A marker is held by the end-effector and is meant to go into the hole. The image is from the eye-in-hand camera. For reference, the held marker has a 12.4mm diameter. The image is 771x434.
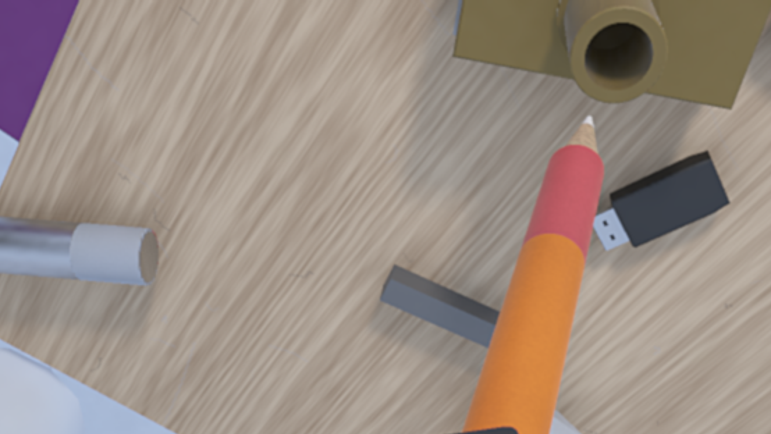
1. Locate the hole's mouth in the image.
(618, 57)

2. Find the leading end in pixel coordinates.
(589, 118)

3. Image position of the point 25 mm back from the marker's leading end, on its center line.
(577, 164)

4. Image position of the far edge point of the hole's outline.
(624, 89)

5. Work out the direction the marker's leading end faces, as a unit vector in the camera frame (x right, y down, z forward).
[0.25, -0.62, 0.74]

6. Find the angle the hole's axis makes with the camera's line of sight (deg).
19

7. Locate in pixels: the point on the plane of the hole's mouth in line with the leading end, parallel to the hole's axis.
(588, 112)

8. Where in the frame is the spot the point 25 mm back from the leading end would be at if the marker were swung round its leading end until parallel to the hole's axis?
(596, 161)

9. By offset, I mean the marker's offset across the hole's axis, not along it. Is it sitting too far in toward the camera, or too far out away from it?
Too far out away from it

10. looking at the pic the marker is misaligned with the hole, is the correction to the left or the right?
to the right

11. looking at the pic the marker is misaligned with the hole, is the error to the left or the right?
to the left

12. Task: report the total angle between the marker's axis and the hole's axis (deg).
10
